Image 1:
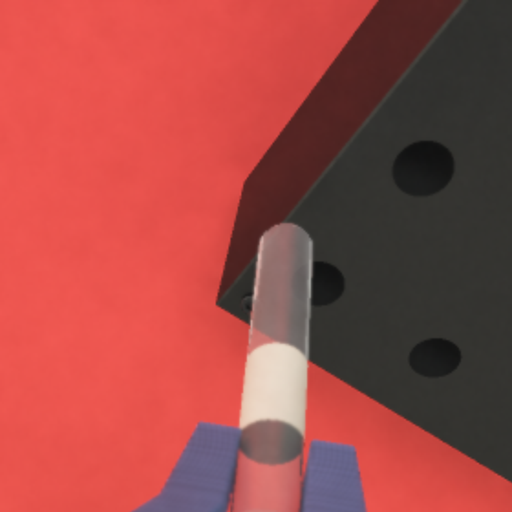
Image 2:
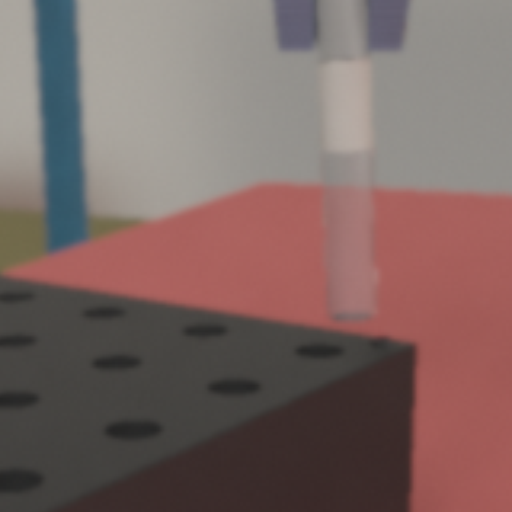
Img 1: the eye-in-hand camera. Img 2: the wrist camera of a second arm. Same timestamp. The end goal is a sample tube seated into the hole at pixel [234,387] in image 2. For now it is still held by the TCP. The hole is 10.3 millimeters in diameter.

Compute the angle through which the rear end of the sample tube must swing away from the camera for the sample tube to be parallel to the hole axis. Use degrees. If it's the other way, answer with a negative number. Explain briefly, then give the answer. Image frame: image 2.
If it were straight, the sample tube would be seen about 76° from end-on
It's seen about 77° from end-on
Its rear end leans 77 - 76 = 1° away from the camera, so its tip points towards the camera
=> -1
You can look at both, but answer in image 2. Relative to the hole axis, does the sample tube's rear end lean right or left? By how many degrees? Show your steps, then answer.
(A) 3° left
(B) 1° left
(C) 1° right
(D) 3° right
Tip at (351, 316)
50 mm back along its center line: (343, 43)
If it were straight, that would be at (357, 43)
The difference has a component of 13.7 px left
At about 5.68 px/mm, that's 13.7 / 5.68 = 2.4 mm
Its rear end leans asin(2.4 / 50) = 3° that way, so its tip points right
=> A
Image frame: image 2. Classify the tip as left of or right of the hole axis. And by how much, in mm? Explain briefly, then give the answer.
Tip at (351, 316), hole at (234, 387)
Gap along the axis ≈ 11.3 mm
Pushed straight in, it lands at (350, 373)
Its miss has a component of 116.1 px right
Scale that way ≈ 5.27 px/mm
Offset = 116.1 / 5.27 = 22.0 mm
=> 22.0 mm right
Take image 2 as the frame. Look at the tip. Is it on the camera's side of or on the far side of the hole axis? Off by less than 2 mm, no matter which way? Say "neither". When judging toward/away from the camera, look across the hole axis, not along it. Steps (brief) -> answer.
Image 2: tip at (351, 316), hole at (234, 387)
Image 1: tip at (286, 244), hole at (423, 169)
Let g be the gap along the axis, d the offset away from image 2's camera, and s the offset to the right in image 2
s ≈ 22.0 mm
In image 2 it looks 13.0 mm out along the axis: 0.95 g + 0.3 d - 0.01 s = 13.0
In image 1 it looks 10.0 mm out along the axis: 0.48 g + 0.86 d - 0.13 s = 10.0
Solving: g = 11.2 mm, d = 8.7 mm
=> Far side
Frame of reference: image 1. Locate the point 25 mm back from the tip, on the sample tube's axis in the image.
(278, 338)
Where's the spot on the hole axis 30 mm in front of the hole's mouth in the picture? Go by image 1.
(424, 272)
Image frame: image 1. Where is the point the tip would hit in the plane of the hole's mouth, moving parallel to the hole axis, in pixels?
(291, 209)
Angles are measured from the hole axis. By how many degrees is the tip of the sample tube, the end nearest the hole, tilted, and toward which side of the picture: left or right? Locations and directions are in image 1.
3° to the left
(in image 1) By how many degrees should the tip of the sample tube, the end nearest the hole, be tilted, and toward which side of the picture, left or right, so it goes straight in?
3° to the right
